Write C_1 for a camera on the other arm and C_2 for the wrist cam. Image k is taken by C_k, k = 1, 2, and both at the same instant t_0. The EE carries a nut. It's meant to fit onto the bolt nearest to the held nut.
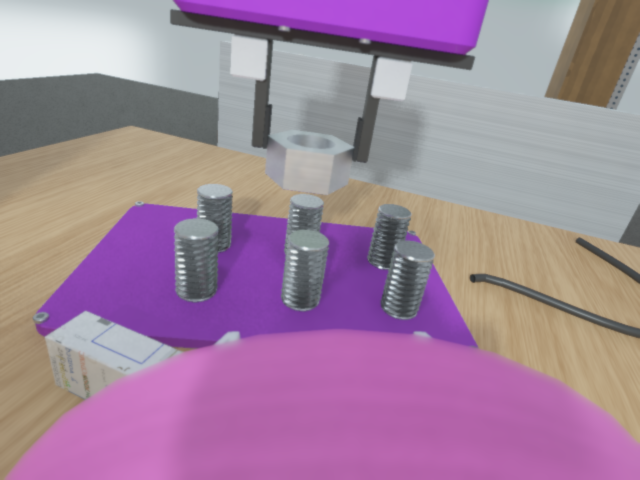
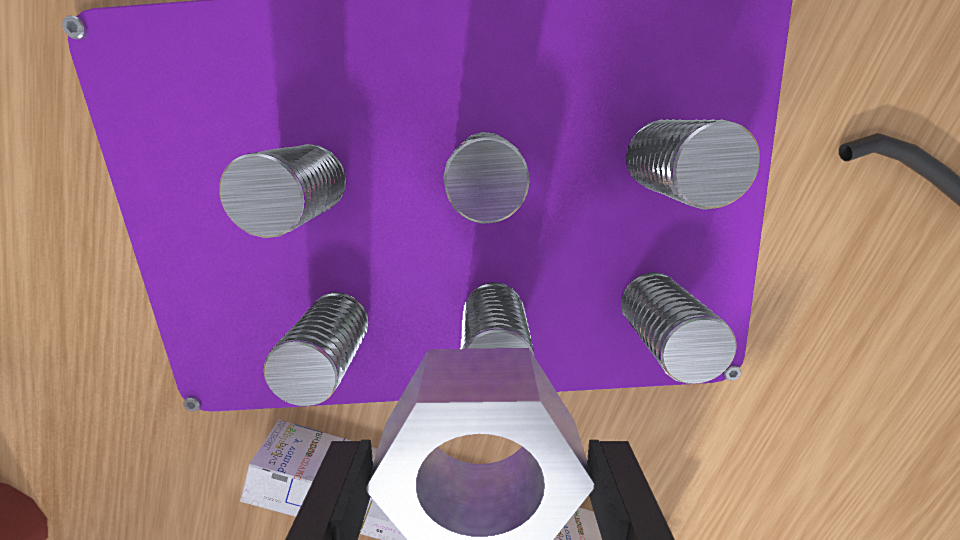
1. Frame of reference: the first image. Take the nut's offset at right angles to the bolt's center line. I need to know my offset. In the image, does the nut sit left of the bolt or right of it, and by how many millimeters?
Left of it, 5.6 mm

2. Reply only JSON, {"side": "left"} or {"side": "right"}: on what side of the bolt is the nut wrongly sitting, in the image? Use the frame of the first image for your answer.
{"side": "left"}

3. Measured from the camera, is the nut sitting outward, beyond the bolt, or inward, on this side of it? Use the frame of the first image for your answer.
Outward
